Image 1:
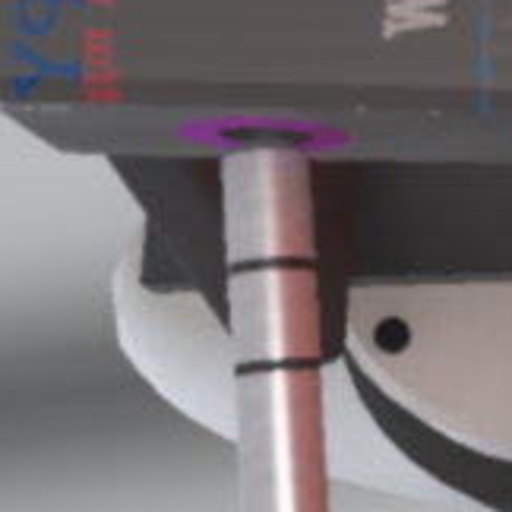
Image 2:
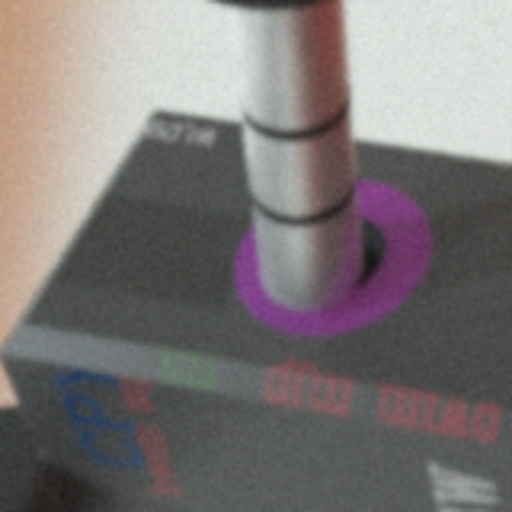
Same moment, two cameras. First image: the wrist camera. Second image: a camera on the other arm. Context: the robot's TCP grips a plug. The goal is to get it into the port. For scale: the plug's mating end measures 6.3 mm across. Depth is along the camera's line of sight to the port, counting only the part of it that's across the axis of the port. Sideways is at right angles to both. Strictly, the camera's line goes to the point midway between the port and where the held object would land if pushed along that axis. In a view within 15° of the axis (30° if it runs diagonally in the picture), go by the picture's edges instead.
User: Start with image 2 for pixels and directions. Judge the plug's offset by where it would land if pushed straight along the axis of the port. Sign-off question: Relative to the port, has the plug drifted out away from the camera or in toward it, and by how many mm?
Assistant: In toward the camera, 1.8 mm
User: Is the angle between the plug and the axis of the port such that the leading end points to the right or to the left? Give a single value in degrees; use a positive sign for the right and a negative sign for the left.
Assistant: -5
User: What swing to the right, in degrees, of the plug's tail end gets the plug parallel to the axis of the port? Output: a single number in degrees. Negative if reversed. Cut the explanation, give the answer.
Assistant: -5
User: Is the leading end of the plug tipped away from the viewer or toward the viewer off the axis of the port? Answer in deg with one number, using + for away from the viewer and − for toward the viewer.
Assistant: 3
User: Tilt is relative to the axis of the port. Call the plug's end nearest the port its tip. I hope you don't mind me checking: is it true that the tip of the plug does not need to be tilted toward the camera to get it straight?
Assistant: No
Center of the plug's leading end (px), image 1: [264, 146]
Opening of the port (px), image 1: [265, 135]
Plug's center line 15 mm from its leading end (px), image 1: [276, 342]
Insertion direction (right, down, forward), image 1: [0.01, -0.99, 0.17]
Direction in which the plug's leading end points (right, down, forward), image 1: [-0.10, -0.98, 0.17]
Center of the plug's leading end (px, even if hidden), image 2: [312, 278]
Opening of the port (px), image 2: [333, 254]
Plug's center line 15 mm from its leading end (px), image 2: [298, 118]
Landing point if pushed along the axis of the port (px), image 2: [313, 281]
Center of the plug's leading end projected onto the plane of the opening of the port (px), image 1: [265, 141]
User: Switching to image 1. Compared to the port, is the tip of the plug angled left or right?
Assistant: Left.
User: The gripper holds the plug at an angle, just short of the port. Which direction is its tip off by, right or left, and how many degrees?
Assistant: Left, 6 degrees
